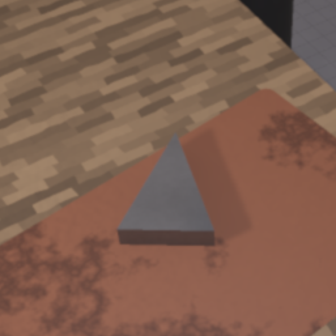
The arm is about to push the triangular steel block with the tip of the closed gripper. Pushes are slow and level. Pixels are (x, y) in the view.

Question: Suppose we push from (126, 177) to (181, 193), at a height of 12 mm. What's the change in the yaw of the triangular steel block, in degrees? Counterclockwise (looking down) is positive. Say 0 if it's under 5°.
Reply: -29
